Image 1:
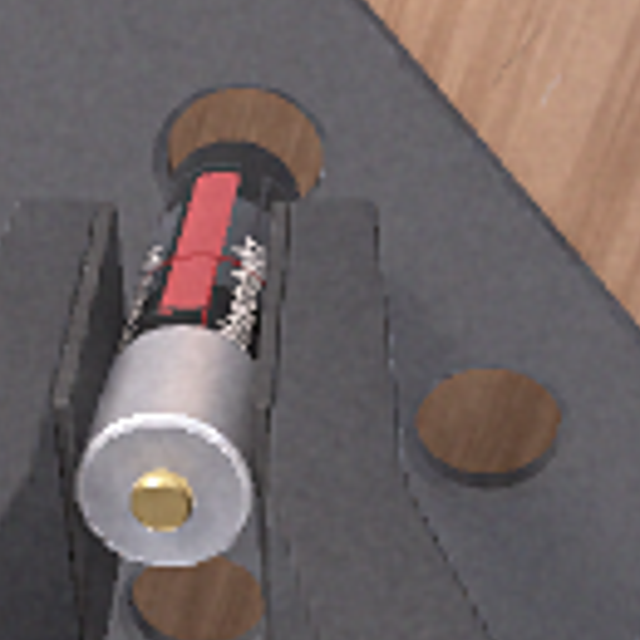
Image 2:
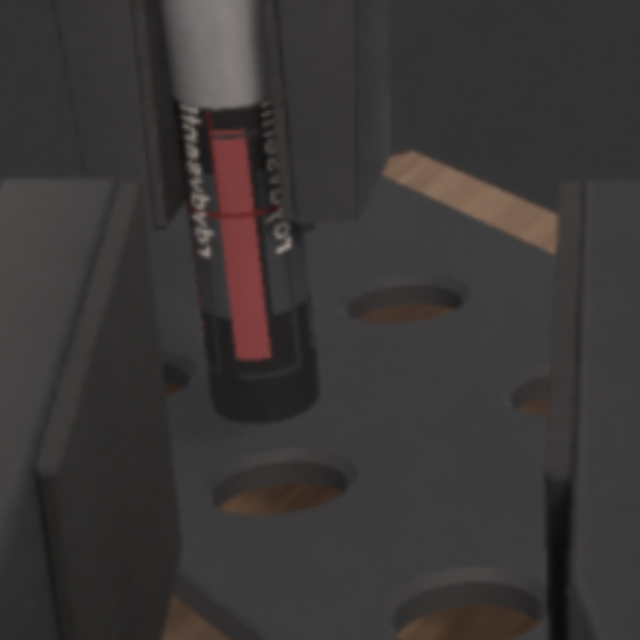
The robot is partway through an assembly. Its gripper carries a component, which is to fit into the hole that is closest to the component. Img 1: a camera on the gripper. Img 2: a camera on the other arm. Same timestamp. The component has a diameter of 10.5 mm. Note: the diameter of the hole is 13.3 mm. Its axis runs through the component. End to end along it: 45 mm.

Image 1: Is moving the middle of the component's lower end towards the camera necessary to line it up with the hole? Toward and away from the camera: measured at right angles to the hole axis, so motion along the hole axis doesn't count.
No

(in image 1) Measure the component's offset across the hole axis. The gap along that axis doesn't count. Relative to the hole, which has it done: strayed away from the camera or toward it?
toward

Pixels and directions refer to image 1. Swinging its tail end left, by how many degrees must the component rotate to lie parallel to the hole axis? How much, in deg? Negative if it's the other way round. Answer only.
-2

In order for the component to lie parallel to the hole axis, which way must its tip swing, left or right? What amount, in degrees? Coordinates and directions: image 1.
Left, 2 degrees

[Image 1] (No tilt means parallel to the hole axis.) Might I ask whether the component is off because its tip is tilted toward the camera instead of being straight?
No
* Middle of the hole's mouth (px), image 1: [243, 165]
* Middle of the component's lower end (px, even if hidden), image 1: [234, 199]
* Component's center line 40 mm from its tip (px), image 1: [171, 460]
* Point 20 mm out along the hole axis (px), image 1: [222, 289]
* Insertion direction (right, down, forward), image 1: [0.05, -0.48, 0.88]
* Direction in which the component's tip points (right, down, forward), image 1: [0.06, -0.39, 0.92]
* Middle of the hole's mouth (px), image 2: [279, 480]
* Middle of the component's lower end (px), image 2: [266, 399]
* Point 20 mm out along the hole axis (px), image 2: [259, 288]
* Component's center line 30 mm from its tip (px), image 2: [232, 110]
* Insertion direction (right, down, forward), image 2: [0.07, 0.95, 0.32]
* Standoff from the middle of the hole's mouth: 9.3 mm
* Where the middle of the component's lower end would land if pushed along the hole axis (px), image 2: [275, 488]
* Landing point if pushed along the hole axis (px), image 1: [243, 146]

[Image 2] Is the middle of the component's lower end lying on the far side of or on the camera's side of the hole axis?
Camera's side
